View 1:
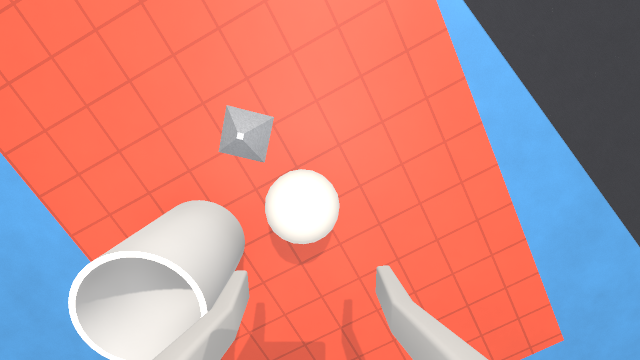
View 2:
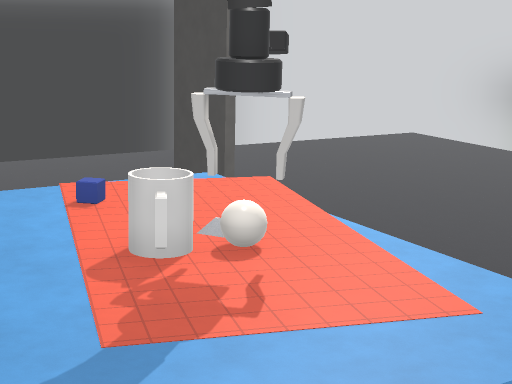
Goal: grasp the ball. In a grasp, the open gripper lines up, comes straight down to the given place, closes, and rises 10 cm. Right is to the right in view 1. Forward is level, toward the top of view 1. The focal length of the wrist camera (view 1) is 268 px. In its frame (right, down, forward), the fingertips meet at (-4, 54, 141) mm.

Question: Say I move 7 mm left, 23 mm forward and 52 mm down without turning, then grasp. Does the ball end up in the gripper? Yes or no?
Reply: Yes
